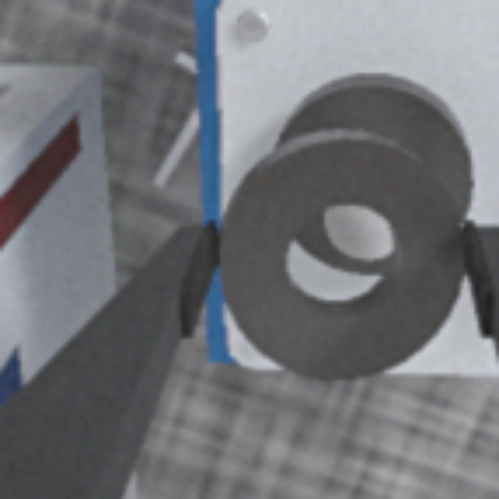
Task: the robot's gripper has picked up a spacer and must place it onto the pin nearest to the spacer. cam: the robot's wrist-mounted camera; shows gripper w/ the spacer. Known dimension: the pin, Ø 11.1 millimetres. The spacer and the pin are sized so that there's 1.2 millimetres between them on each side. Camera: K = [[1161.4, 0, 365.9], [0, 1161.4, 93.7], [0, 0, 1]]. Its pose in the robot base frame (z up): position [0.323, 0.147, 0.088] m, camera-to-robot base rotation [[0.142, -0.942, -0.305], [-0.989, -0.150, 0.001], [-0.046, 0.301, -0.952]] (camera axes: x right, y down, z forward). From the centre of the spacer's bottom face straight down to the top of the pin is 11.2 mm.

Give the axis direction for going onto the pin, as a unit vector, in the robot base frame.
[0.00, 0.00, -1.00]

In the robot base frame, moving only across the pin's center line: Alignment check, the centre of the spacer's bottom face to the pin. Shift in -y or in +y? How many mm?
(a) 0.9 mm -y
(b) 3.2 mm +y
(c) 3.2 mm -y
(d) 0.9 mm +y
c

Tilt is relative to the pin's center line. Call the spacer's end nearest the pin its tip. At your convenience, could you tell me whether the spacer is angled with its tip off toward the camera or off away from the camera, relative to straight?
Away

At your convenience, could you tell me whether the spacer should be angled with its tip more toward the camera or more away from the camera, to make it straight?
Toward

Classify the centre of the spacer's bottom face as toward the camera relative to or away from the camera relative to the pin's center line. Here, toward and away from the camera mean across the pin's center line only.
Toward

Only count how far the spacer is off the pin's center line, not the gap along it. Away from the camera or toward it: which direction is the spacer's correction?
Away from the camera.

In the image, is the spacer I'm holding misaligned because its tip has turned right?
No

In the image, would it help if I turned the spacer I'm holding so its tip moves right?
Yes

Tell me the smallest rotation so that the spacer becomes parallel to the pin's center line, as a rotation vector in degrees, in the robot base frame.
[-10, -11, 0]

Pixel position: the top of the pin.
(366, 221)

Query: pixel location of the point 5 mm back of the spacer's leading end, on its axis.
(343, 258)

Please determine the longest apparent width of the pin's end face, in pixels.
84 px

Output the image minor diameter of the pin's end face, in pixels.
77 px

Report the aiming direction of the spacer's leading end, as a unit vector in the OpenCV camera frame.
[-0.16, -0.14, 0.98]

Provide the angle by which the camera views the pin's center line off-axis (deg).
24°

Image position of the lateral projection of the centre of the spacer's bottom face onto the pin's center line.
(362, 257)

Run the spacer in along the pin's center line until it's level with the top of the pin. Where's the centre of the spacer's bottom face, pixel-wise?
(343, 211)
